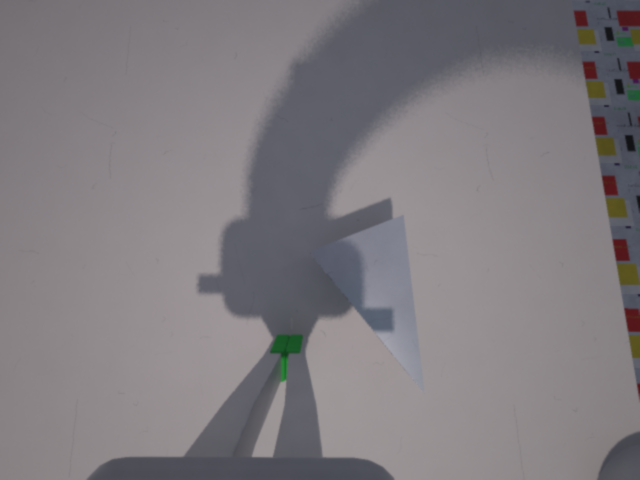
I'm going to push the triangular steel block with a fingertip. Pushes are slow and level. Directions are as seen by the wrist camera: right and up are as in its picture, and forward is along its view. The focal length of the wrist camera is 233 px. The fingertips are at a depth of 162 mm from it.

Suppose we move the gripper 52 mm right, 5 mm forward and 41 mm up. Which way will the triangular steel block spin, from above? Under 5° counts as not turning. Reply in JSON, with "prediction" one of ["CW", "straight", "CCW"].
{"prediction": "straight"}
